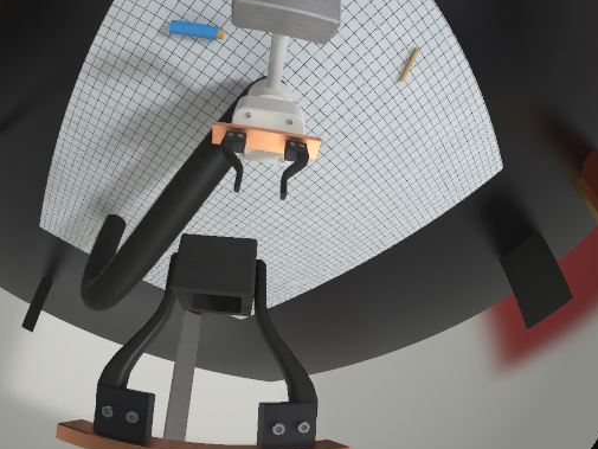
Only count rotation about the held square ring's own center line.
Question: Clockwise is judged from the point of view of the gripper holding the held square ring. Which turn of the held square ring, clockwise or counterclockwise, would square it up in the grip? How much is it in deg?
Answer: Clockwise, 6°
